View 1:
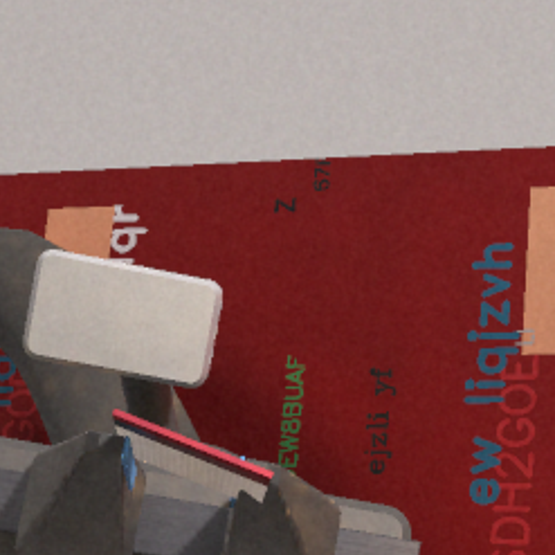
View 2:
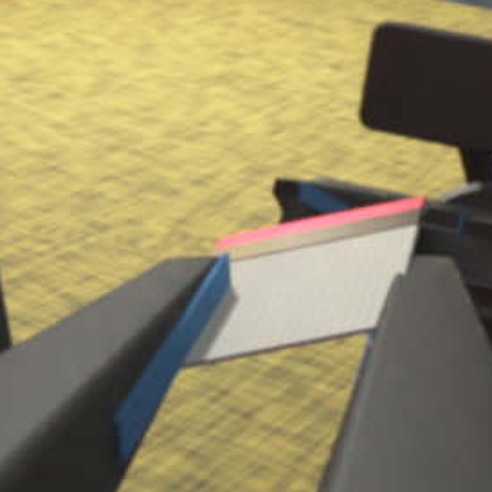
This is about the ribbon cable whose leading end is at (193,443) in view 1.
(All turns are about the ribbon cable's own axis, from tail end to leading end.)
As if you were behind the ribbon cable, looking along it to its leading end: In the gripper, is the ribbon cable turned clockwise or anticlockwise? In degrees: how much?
Anticlockwise, 12.1°
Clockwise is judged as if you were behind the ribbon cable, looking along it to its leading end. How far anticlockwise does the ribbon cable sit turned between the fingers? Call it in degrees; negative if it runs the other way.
12.1
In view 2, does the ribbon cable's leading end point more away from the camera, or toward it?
Away
